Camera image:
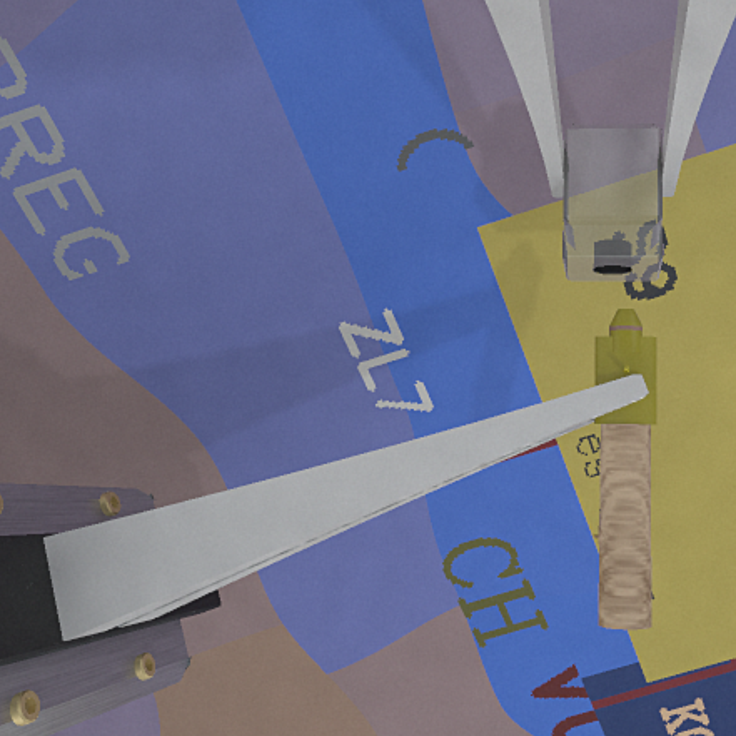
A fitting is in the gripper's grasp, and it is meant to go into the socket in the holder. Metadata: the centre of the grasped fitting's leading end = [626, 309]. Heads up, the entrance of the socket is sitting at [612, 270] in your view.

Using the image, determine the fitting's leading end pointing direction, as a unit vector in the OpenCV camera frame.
[0.02, -0.99, 0.14]

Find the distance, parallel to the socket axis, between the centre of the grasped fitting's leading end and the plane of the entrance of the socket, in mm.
8 mm

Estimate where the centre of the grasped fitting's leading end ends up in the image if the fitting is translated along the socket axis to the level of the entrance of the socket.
[626, 270]

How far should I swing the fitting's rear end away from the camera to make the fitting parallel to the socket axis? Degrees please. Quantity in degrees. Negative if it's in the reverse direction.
-5

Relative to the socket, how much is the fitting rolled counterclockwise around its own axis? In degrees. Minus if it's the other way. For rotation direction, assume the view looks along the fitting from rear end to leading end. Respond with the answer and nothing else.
0

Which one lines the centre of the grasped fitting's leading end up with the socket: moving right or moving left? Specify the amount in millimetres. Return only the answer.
3 mm left

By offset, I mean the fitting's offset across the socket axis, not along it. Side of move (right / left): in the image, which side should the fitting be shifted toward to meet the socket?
Left
